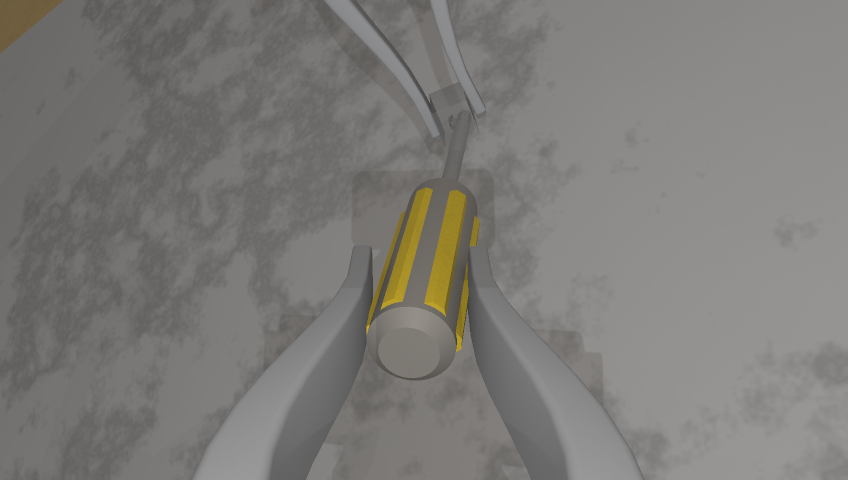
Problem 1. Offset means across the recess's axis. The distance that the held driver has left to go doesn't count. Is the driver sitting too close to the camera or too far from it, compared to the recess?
Too close

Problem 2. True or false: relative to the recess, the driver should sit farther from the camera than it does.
True

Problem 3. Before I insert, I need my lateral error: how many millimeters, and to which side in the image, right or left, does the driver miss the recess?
3.8 mm, right

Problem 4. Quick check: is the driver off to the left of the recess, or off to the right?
It's off to the right.

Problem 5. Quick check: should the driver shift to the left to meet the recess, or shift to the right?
It should shift to the left.

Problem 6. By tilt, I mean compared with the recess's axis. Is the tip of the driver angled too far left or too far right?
Too far right

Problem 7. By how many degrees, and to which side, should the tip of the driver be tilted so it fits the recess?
10° to the left

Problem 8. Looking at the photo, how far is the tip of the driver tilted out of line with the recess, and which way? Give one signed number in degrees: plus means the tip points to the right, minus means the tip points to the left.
10°

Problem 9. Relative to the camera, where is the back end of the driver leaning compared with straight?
Away from the camera

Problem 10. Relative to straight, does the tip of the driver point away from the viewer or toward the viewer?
toward
